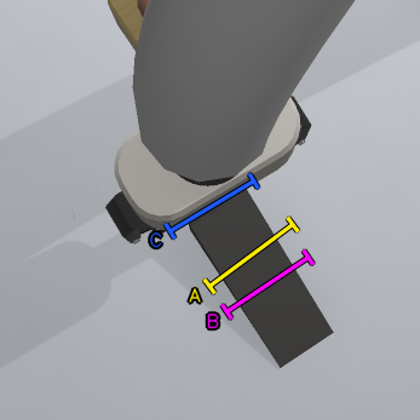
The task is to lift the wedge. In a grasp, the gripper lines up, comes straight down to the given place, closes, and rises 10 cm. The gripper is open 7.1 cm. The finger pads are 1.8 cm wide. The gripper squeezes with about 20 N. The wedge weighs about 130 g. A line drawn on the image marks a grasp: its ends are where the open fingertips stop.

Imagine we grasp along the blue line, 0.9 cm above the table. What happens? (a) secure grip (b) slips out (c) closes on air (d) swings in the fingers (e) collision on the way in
a
